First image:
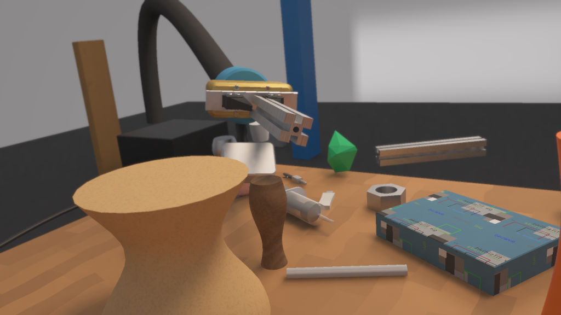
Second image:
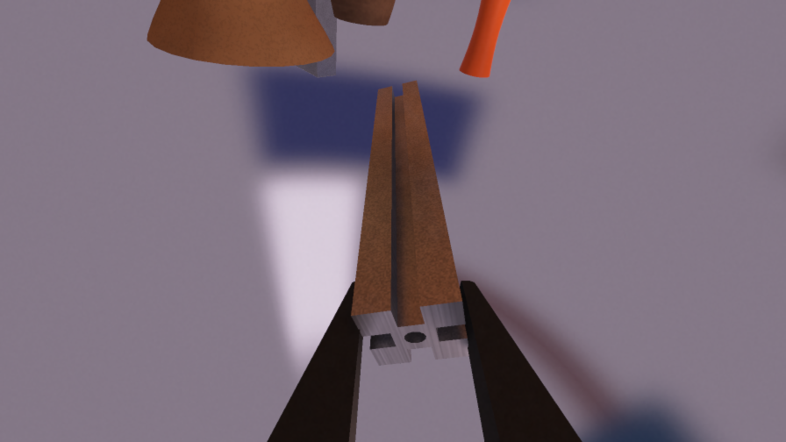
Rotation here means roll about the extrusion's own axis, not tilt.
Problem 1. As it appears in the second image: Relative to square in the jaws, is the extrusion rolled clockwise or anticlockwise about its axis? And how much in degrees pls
anticlockwise, 13 degrees
